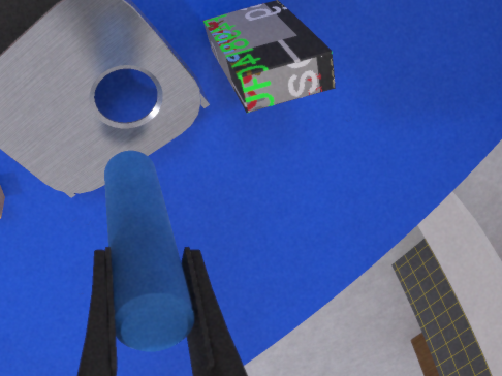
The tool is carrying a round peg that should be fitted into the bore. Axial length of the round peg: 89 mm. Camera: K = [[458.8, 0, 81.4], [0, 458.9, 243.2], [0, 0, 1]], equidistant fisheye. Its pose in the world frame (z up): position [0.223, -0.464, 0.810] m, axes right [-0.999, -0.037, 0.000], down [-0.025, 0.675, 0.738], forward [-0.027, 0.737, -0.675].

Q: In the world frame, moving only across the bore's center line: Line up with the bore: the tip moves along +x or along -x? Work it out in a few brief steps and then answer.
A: Move right ≈ 2.8 mm, along [-0.98, -0.21, 0.00]
Move farther from the camera ≈ -26.3 mm, along [-0.21, 0.98, 0.00]
x: 2.8 × -0.98 + -26.3 × -0.21 = 2.8 mm
Answer: +x
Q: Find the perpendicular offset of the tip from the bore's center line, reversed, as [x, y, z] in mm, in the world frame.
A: [2.9, -26.3, 0.0]
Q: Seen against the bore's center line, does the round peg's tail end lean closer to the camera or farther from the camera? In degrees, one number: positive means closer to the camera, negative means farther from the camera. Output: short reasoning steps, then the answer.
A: Tip at (129, 171)
50 mm back along its center line: (141, 240)
If it were straight, that would be at (140, 265)
The difference has a component of 21.3 px closer to the camera
At about 1.99 px/mm, that's 21.3 / 1.99 = 10.7 mm
Its tail end leans asin(10.7 / 50) = 12° that way, so its tip points farther from the camera
Answer: +12
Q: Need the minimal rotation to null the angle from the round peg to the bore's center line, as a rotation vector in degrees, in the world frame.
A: [-12, -1, 0]
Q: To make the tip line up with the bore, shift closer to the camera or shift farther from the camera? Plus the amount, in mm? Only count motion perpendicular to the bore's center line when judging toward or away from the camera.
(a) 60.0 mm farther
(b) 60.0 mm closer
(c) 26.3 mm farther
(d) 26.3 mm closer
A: d
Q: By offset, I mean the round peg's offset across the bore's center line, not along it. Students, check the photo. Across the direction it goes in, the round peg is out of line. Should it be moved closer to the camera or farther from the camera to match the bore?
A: Closer
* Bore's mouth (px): (126, 98)
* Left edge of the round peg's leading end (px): (109, 174)
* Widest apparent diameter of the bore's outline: 64 px
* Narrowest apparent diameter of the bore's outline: 54 px
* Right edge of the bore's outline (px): (157, 94)
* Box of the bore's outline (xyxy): [94, 69, 157, 124]
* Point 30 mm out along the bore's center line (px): (132, 139)
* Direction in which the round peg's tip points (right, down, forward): [0.01, -0.58, 0.82]
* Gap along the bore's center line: 15.2 mm
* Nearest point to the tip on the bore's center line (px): (129, 117)
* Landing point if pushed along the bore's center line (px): (127, 150)
